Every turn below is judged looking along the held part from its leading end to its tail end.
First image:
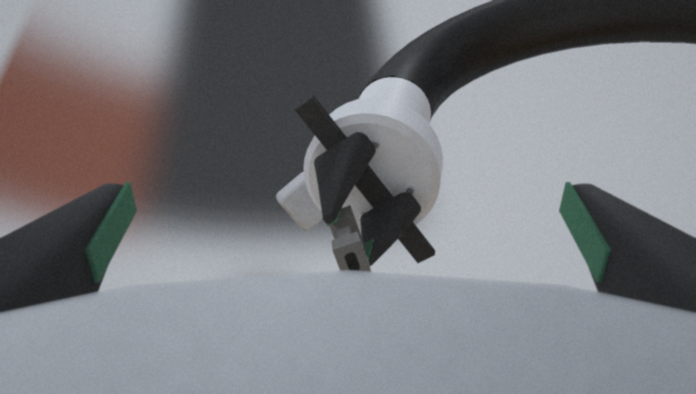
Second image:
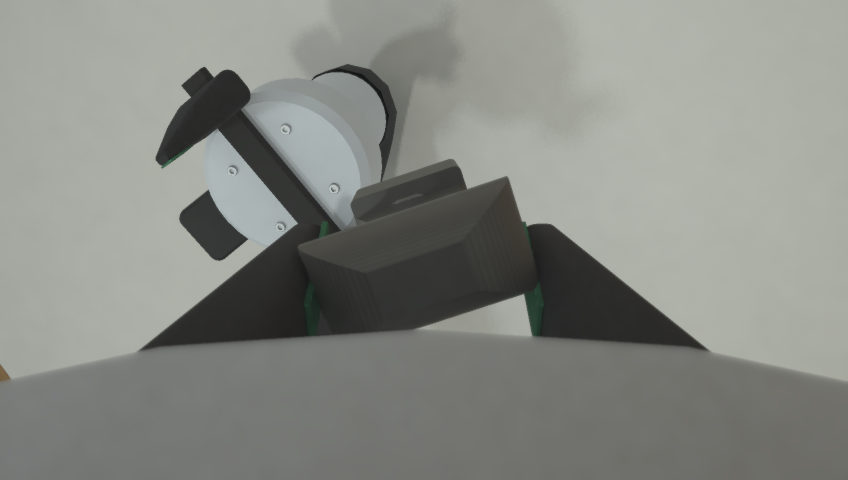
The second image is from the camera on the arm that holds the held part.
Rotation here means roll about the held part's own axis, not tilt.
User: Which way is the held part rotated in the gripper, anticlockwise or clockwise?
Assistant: clockwise
